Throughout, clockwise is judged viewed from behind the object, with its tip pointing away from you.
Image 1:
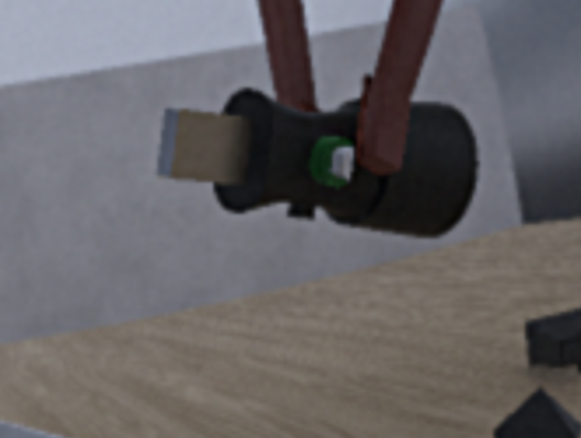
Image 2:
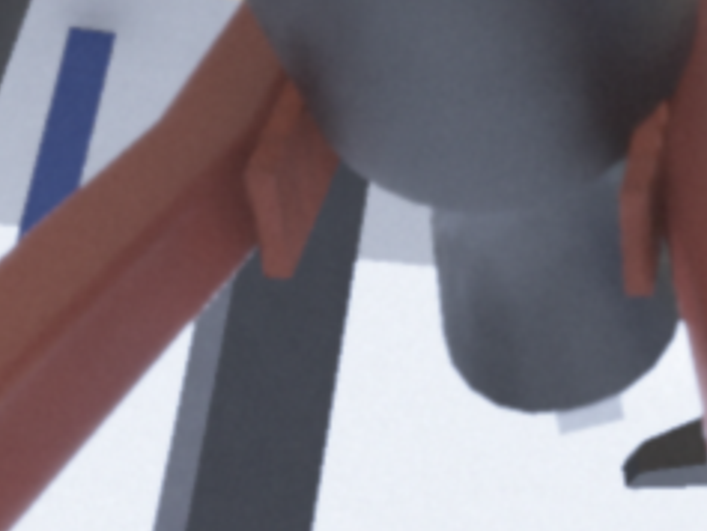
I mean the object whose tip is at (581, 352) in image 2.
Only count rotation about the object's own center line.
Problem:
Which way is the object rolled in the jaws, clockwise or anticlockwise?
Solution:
anticlockwise
